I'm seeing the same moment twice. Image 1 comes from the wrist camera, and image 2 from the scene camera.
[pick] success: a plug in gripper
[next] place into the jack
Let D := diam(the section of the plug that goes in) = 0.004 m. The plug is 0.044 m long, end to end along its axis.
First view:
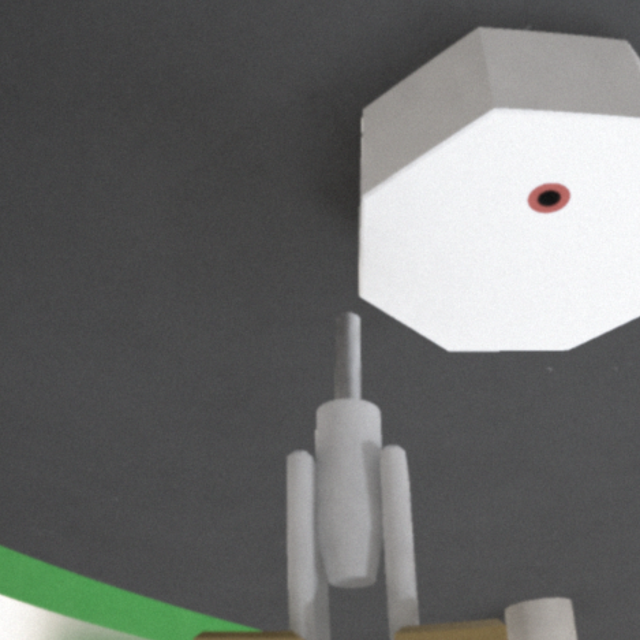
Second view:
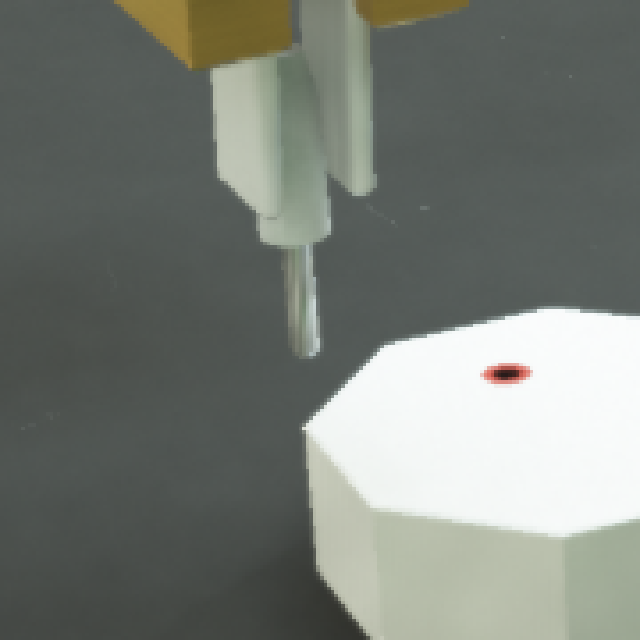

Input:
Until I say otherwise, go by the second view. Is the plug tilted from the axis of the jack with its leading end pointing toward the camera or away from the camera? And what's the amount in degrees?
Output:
0°

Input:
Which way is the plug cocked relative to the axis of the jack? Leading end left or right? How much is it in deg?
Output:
0°

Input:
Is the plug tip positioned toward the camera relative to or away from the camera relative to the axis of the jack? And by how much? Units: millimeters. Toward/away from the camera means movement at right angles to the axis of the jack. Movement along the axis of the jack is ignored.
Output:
22.8 mm toward

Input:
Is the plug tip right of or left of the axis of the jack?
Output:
left

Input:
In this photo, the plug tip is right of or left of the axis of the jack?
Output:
left
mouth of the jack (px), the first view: [549, 198]
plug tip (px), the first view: [347, 317]
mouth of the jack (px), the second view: [506, 374]
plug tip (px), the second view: [305, 353]
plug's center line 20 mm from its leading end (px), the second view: [293, 218]
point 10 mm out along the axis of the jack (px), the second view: [502, 312]
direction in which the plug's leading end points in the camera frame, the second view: [0.05, 0.90, 0.44]
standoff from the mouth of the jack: 16.4 mm
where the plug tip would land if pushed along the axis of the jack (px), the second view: [315, 459]
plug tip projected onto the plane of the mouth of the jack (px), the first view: [348, 242]

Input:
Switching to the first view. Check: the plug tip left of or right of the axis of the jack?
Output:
left

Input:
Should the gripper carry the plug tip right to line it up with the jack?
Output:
yes
